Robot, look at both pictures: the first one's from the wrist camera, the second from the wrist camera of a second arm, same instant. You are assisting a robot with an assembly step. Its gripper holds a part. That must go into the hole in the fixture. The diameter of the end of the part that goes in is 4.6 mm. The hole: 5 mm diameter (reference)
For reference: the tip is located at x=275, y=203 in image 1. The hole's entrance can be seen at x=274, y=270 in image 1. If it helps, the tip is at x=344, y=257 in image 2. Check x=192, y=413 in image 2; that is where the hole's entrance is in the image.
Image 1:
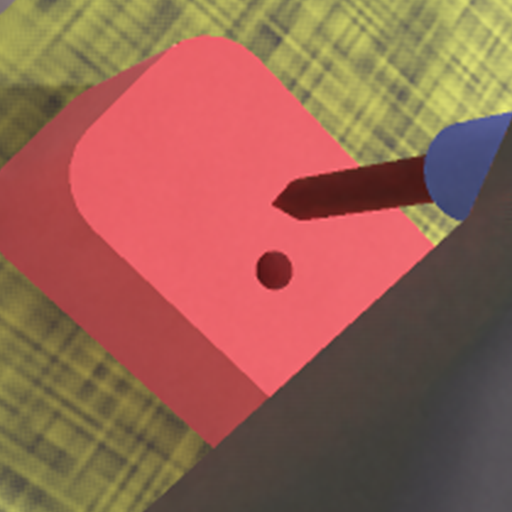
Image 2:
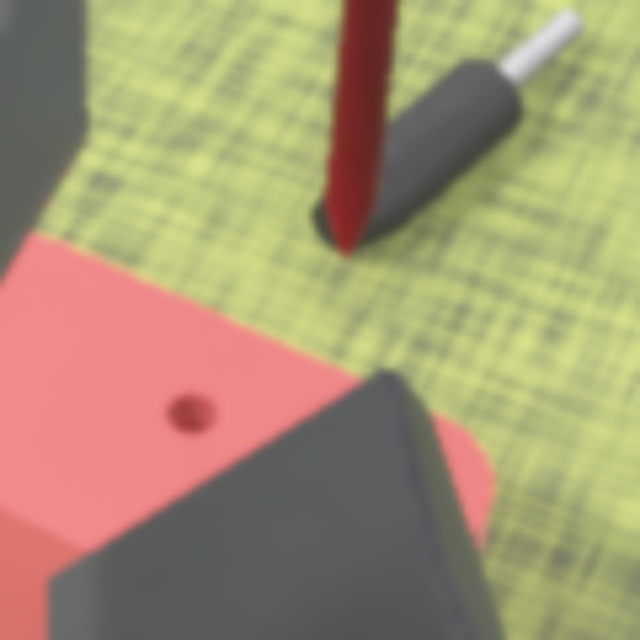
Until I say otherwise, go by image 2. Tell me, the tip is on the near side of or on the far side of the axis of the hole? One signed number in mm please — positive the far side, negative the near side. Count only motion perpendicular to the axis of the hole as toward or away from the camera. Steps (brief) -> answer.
Image 2: tip at x=344, y=257, hole at x=192, y=413
Image 1: tip at x=275, y=203, hole at x=274, y=270
Let g be the gap along the axis, d the offset away from image 2's camera, and s the offset to the right in image 2
s ≈ 12.2 mm
In image 2 it looks 13.8 mm out along the axis: 0.64 g + 0.77 d - 0.03 s = 13.8
In image 1 it looks 1.5 mm out along the axis: 0.44 g - 0.43 d - 0.79 s = 1.5
Solving: g = 23.9 mm, d = -1.5 mm
Answer: -1.5
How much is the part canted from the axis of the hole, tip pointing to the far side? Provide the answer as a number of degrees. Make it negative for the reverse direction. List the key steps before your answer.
If it were straight, the part would be seen about 44° from end-on
It's seen about 47° from end-on
Its rear end leans 47 - 44 = 3° to the far side, so its tip points to the near side
Answer: -3
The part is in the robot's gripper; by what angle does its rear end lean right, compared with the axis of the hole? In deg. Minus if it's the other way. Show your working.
Tip at x=344, y=257
20 mm back along its center line: x=364, y=69
If it were straight, that would be at x=365, y=79
The difference has a component of 1.4 px left
At about 12.93 px/mm, that's 1.4 / 12.93 = 0.1 mm
Its rear end leans asin(0.1 / 20) = 0° that way
Answer: 0
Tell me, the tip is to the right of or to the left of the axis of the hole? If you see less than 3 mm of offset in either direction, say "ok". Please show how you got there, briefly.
Tip at x=344, y=257, hole at x=192, y=413
Gap along the axis ≈ 23.8 mm
Pushed straight in, it lands at x=323, y=436
Its miss has a component of 132.6 px right
Scale that way ≈ 10.88 px/mm
Offset = 132.6 / 10.88 = 12.2 mm
Answer: Right
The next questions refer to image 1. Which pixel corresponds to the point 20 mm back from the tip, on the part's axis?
x=362, y=189
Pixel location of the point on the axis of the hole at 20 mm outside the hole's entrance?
x=351, y=253
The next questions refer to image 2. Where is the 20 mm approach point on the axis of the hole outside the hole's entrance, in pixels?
x=199, y=265
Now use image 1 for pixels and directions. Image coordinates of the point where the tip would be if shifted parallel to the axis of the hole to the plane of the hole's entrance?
x=187, y=228
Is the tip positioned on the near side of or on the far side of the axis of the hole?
Near side
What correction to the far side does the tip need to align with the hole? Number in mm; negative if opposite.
9.7
